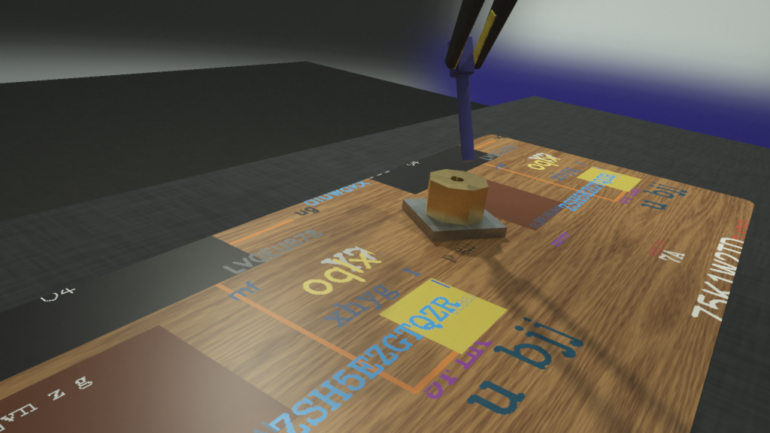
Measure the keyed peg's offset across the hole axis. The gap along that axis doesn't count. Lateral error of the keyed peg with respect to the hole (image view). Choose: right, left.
Right

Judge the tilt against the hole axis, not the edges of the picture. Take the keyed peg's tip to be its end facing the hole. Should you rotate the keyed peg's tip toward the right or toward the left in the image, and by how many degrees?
Toward the left, 13°

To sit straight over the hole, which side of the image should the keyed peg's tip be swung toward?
Left

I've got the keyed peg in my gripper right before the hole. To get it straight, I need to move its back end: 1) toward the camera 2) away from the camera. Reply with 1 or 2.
1

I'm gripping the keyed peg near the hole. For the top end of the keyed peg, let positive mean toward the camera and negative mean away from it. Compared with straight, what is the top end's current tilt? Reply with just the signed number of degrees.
-26
